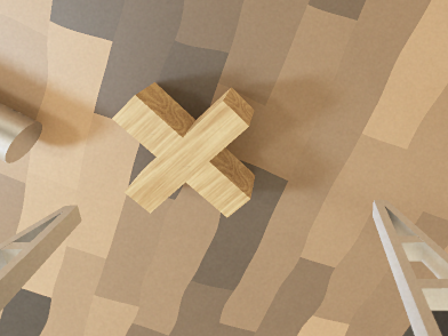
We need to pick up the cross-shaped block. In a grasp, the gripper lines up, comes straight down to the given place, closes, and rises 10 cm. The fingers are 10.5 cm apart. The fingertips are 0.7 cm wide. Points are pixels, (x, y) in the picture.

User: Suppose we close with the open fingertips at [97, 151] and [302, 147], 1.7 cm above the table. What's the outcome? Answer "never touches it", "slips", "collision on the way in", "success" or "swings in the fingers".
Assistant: success
